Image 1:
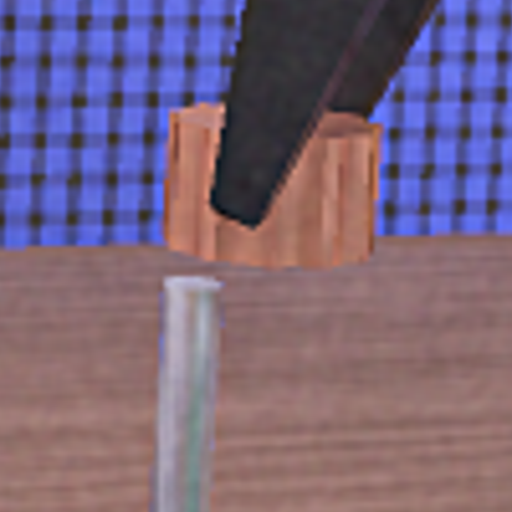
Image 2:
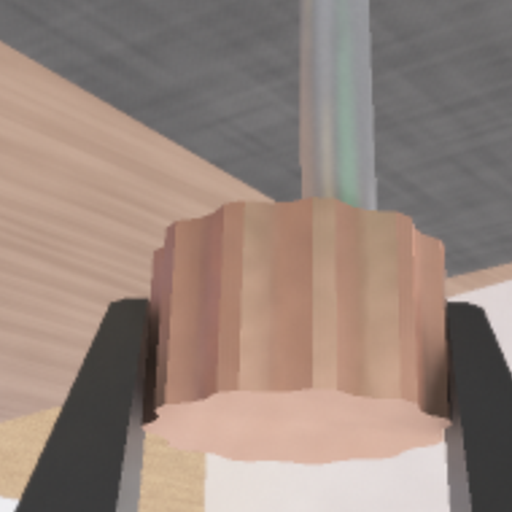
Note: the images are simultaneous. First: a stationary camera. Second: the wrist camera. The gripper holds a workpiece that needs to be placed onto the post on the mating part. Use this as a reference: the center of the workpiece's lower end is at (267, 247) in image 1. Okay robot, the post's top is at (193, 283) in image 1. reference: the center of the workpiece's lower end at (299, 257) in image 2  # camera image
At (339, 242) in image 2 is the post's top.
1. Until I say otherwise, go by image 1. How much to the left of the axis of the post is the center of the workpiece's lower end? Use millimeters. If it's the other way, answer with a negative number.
-9
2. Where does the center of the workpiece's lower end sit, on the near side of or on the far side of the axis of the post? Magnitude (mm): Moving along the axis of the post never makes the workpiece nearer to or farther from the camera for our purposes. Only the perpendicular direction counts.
far side, 2 mm
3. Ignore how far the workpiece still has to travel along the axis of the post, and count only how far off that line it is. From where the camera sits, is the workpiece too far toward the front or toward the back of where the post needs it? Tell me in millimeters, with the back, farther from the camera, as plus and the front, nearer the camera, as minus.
+2 mm
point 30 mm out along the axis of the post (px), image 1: (208, 50)
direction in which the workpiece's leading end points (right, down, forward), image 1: [-0.07, 0.99, 0.13]
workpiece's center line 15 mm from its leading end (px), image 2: (297, 415)
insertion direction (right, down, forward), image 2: [0.00, -0.90, 0.43]
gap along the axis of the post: 5 mm
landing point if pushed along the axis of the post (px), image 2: (298, 210)
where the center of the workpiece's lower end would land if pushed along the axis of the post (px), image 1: (264, 285)
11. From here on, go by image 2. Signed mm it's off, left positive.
4 mm
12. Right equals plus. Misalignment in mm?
-4 mm
